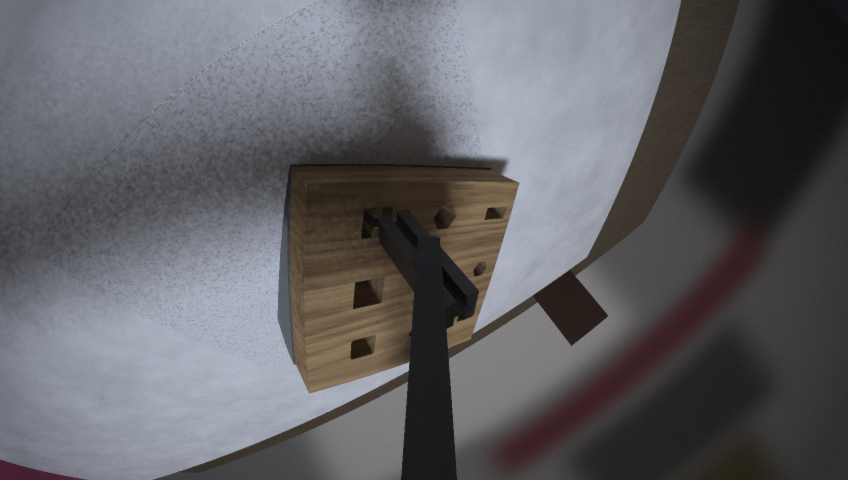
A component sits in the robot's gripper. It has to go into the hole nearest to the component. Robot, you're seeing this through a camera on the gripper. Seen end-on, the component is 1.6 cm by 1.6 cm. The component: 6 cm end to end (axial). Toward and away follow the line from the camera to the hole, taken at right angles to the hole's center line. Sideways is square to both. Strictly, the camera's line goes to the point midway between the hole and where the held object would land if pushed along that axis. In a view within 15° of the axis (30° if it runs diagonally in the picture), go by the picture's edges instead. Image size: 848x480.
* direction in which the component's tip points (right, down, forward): [-0.50, -0.59, 0.63]
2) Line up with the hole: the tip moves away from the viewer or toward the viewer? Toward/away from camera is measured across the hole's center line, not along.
toward
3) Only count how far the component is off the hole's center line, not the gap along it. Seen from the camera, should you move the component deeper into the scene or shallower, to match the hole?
Shallower
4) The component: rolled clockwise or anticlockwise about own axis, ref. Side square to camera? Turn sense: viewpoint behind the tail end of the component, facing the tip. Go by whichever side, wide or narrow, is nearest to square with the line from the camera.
clockwise
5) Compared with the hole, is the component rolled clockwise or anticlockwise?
anticlockwise
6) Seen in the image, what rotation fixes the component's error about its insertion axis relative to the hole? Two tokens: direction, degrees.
clockwise 17
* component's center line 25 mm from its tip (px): [417, 257]
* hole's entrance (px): [377, 223]
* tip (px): [392, 225]
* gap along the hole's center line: 8.0 mm
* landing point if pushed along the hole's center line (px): [385, 219]
